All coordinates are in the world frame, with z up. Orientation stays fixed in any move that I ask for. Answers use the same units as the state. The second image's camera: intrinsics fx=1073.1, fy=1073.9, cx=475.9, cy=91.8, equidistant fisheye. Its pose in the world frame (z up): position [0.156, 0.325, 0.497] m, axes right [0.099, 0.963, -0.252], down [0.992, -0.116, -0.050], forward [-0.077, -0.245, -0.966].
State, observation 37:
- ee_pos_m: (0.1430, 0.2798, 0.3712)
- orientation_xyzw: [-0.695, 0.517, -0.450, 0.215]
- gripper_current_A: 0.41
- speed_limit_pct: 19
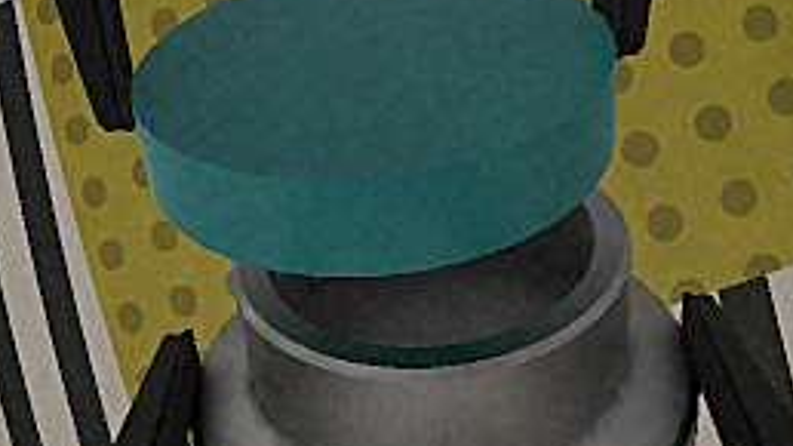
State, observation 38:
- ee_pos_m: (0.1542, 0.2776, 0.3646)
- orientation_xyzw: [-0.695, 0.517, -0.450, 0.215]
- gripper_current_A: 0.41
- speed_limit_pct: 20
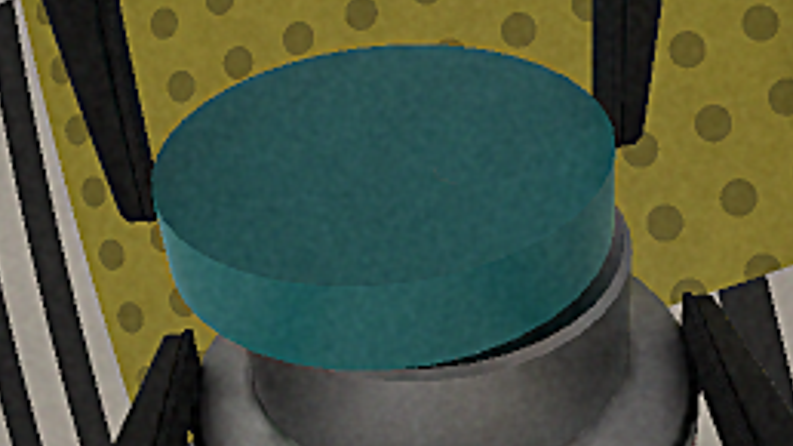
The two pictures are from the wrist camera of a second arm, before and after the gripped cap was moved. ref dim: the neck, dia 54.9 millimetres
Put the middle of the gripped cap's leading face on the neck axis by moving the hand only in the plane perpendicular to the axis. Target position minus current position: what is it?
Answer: (-0.0001, 0.0048, -0.0017)
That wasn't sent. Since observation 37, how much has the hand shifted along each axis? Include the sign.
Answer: (0.0112, -0.0022, -0.0066)
